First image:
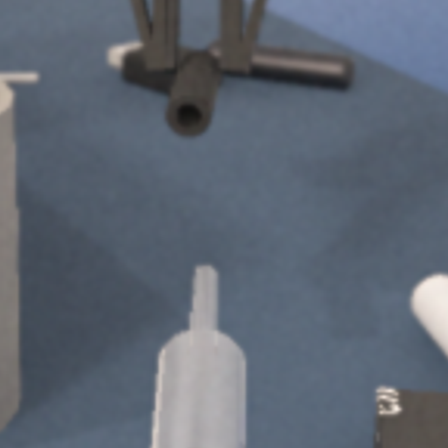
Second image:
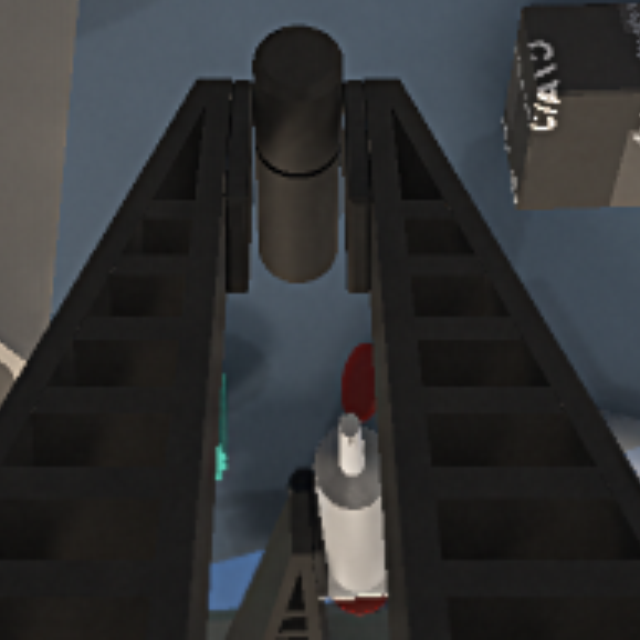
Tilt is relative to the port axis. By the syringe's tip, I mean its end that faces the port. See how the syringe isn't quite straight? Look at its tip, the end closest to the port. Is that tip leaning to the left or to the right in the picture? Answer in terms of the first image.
Left
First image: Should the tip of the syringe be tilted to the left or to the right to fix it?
The tip should be tilted to the right.
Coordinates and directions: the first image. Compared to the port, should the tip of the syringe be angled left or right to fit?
Right.
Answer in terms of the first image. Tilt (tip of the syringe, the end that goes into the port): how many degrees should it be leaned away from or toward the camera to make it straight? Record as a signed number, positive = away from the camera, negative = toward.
9°
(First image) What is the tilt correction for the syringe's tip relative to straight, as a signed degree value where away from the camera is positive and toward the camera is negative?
+9°
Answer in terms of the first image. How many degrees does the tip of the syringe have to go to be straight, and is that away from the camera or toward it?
9°, away from the camera
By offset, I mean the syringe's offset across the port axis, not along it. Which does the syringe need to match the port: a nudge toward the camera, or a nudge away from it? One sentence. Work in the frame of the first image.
It needs a nudge toward the camera.
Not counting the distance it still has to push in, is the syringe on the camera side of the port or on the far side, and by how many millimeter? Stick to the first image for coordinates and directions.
On the far side, 5.5 mm.
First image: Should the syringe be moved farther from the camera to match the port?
No
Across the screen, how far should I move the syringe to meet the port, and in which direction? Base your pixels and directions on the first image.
9.3 mm to the left
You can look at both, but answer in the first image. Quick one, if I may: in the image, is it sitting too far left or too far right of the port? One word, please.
right
